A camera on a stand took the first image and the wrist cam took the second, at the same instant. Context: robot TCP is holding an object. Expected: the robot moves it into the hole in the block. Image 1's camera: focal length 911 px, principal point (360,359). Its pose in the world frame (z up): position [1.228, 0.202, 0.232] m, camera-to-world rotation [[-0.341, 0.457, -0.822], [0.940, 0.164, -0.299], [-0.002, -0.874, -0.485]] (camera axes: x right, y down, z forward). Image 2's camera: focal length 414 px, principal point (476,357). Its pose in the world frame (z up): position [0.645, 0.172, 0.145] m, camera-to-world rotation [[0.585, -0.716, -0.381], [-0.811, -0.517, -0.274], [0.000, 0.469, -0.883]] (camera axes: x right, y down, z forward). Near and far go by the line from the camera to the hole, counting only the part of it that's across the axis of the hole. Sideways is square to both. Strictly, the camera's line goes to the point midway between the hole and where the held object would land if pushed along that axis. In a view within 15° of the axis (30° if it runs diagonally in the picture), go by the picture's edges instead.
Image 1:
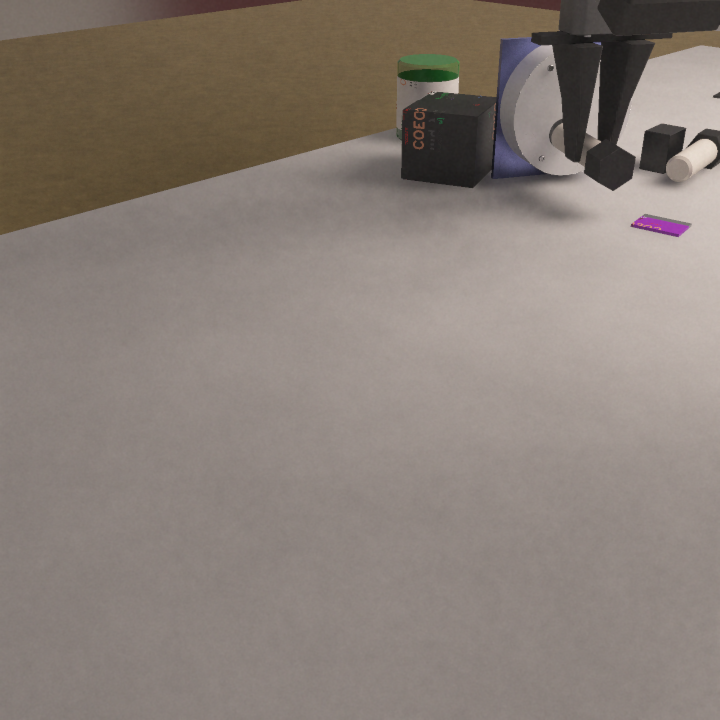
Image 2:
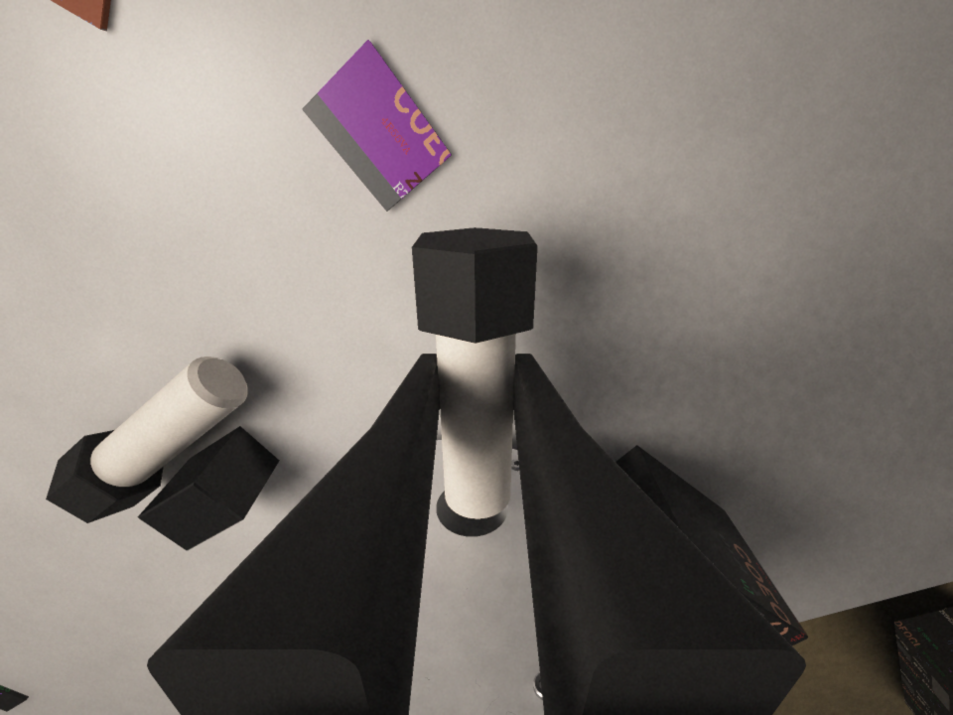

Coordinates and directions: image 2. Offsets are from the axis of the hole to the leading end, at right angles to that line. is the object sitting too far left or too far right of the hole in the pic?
too far right
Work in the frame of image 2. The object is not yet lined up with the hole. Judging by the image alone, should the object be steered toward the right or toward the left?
Toward the left
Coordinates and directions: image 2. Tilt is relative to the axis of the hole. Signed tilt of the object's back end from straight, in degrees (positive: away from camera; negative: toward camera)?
+2°
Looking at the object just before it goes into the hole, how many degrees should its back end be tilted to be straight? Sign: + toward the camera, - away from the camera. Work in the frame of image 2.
+2°
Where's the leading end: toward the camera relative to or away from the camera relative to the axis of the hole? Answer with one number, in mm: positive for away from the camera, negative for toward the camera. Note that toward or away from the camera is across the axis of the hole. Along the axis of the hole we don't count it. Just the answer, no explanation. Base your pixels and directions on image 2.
0.5
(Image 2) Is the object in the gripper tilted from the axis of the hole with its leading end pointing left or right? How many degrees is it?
0°
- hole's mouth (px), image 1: (562,133)
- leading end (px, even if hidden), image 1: (562,135)
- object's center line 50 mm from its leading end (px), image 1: (597,157)
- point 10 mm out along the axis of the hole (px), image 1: (569,137)
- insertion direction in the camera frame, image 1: [-0.28, -0.47, 0.84]
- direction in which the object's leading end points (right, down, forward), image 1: [-0.28, -0.50, 0.82]
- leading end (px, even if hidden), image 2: (477,497)
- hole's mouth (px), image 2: (472,506)
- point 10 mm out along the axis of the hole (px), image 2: (471,481)
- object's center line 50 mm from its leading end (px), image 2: (476,345)
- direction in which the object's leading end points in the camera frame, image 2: [0.01, 0.90, 0.44]
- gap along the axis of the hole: 2.9 mm
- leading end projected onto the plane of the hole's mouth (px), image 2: (477,504)
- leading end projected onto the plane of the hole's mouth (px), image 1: (560,134)
